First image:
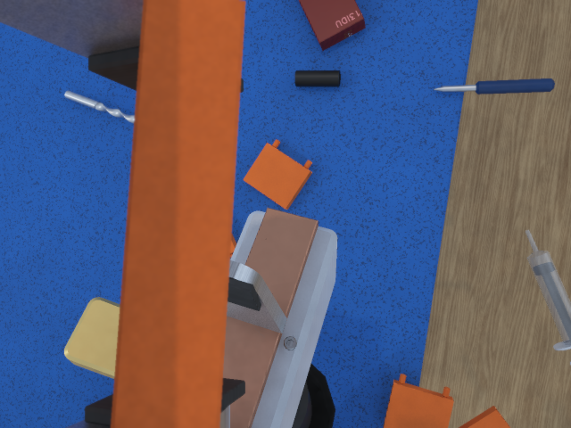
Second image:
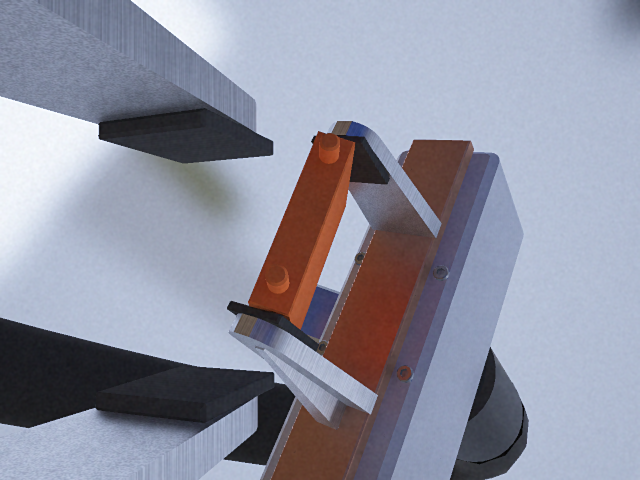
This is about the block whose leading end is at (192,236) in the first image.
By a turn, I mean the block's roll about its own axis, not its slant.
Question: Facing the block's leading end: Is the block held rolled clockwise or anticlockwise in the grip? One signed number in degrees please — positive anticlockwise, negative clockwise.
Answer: 4
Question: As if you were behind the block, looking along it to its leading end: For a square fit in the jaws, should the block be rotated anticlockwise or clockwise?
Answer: Anticlockwise
